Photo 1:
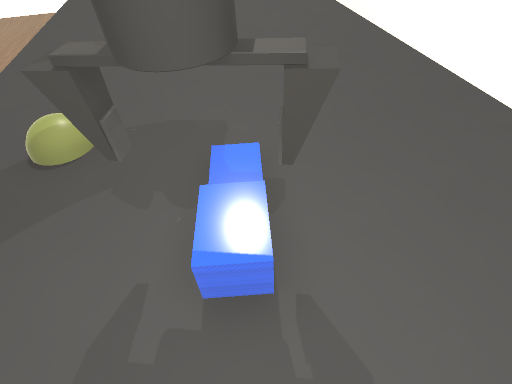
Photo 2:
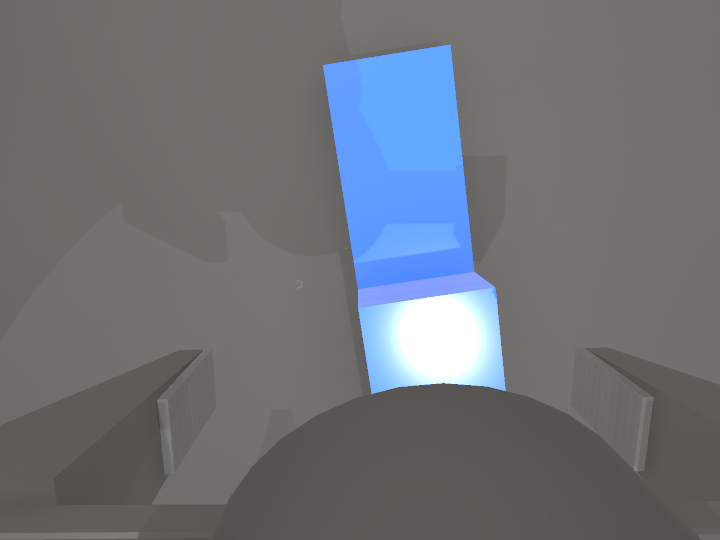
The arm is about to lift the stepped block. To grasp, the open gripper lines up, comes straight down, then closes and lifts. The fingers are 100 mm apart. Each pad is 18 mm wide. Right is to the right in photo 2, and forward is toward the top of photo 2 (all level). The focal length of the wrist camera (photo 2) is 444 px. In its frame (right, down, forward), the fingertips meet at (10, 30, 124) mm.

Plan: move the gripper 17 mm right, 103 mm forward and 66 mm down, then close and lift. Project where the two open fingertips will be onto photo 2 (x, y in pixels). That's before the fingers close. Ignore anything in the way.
(296, 50) and (557, 50)

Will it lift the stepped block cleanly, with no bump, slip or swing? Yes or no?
No

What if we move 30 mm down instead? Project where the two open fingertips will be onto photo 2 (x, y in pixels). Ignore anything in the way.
(242, 341) and (531, 339)
